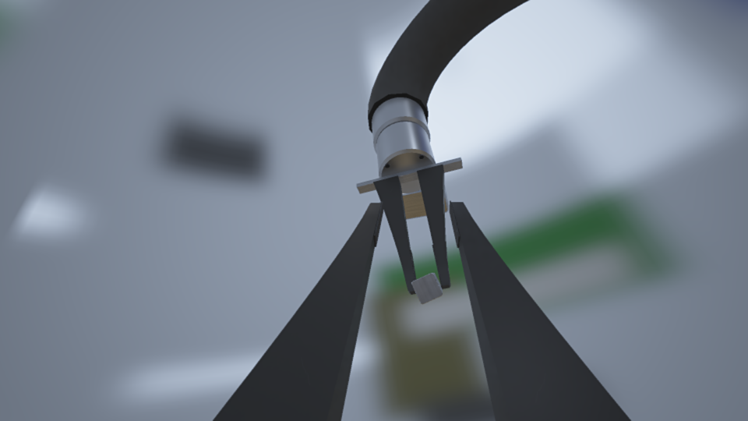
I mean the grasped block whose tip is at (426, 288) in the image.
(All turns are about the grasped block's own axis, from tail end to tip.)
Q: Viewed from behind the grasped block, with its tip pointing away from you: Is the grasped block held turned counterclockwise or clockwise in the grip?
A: clockwise
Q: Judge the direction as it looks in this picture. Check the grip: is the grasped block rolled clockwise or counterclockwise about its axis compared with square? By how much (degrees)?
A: counterclockwise, 13 degrees
